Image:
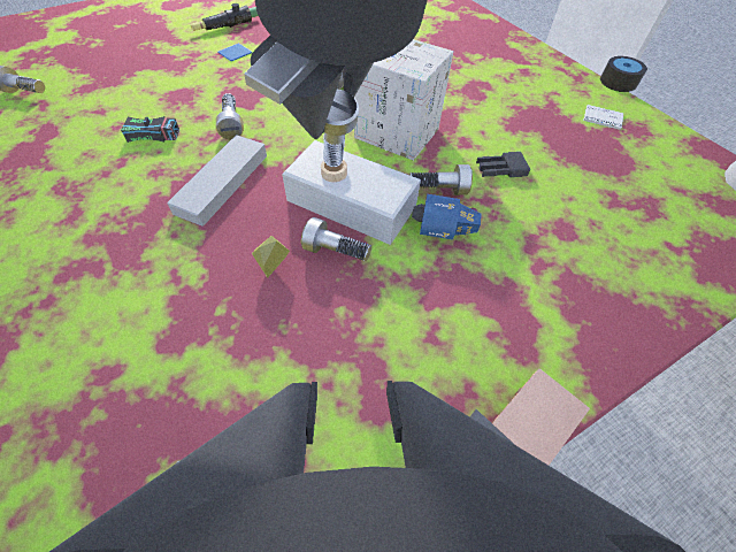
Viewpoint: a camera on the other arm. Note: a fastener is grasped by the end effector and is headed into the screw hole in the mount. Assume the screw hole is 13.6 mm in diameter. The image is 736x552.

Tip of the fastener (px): (333, 159)
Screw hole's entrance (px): (333, 165)
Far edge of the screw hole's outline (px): (333, 159)
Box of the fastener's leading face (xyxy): [323, 151, 342, 167]
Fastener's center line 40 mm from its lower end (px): (336, 111)
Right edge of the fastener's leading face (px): (342, 159)
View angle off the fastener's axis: 36°
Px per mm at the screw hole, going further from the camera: 1.0
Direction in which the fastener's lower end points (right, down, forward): [-0.10, 0.35, 0.93]
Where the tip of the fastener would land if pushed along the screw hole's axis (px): (334, 192)
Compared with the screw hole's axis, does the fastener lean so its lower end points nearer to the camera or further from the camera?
Further
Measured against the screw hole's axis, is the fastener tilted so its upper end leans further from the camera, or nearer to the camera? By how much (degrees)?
Nearer, 15°
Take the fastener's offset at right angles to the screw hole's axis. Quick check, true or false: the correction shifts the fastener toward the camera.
False
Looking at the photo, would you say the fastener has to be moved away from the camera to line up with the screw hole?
Yes
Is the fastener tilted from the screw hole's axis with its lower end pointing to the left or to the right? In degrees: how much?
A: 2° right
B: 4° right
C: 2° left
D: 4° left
D
